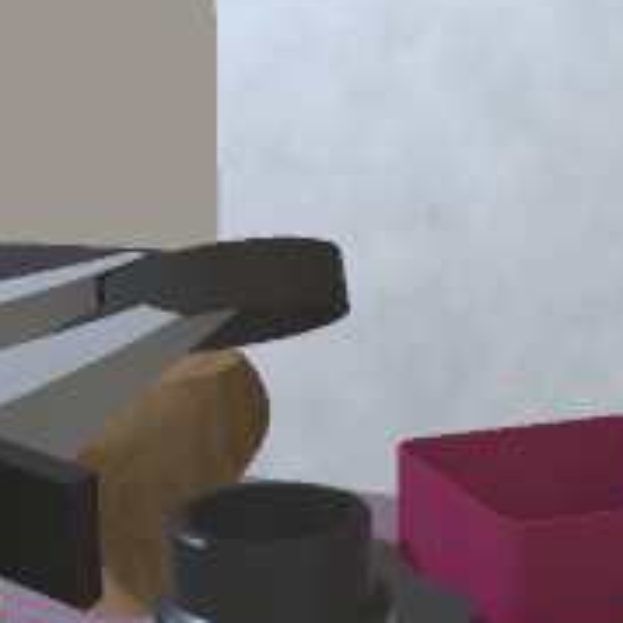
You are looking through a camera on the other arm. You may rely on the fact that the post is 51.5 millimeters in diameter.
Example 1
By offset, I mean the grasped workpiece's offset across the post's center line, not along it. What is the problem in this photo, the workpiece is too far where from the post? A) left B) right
A
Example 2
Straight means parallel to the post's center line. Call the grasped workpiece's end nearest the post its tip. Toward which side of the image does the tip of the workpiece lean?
Right
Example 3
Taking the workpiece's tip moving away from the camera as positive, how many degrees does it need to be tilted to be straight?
21.0°
